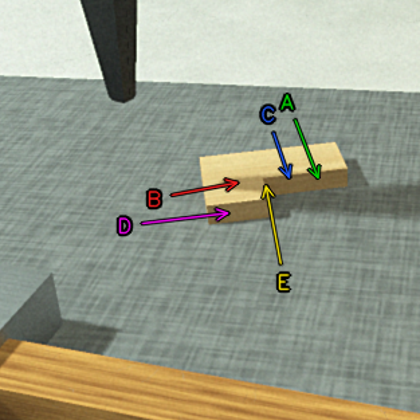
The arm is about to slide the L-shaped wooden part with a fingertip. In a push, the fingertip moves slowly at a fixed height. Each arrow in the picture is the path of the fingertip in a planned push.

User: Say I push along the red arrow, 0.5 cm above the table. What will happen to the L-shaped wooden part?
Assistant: It slides along with almost no turn.

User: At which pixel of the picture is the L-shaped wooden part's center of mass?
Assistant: [265, 177]
